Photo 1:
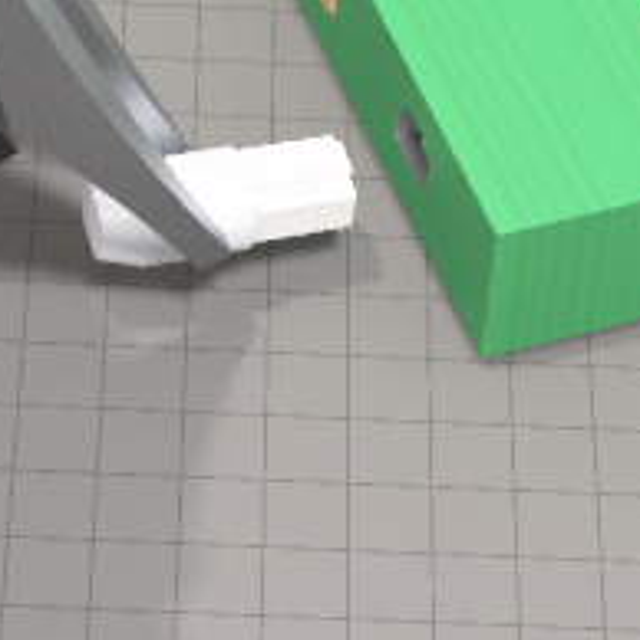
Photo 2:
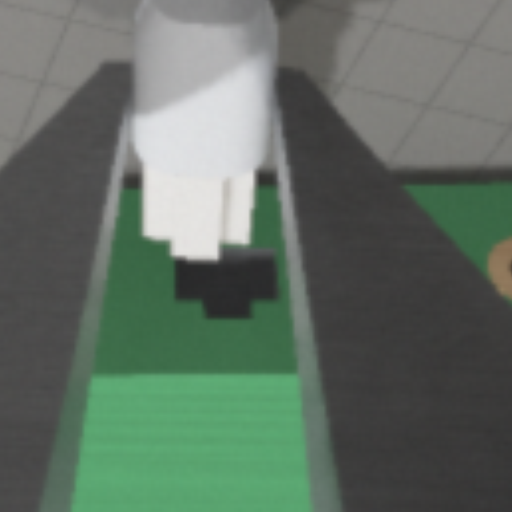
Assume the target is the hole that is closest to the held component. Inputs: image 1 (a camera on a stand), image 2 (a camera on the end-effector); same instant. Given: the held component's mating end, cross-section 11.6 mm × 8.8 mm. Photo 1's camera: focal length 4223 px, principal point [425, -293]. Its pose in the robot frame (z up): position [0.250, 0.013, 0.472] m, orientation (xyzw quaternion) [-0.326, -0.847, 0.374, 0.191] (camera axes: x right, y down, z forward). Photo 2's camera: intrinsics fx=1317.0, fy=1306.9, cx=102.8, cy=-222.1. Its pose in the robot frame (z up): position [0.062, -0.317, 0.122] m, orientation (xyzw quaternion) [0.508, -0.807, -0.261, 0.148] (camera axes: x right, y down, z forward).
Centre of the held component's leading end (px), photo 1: [342, 180]
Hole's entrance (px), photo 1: [411, 149]
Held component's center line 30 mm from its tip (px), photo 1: [141, 213]
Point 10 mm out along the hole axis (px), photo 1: [347, 164]
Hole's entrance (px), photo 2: [225, 274]
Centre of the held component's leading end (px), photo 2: [196, 216]
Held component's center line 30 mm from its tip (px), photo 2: [205, 40]
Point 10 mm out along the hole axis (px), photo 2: [225, 222]
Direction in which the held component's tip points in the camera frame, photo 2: [0.01, 0.80, 0.61]
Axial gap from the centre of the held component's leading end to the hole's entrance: 12.0 mm
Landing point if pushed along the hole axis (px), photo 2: [198, 278]
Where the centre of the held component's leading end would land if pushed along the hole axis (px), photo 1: [420, 162]
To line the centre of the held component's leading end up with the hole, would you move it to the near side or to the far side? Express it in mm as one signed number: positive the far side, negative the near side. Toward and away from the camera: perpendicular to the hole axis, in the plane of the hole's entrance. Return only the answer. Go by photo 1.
2.6
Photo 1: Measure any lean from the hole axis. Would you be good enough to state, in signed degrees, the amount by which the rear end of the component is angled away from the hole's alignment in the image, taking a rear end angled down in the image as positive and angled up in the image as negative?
-3°
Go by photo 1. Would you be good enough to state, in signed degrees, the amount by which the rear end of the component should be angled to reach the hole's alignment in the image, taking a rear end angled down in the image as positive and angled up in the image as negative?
+3°
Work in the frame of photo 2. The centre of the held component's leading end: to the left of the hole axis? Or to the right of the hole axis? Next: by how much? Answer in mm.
Left, 3.3 mm
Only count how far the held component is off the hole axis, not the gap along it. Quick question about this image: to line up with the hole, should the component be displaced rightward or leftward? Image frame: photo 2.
It should be displaced rightward.
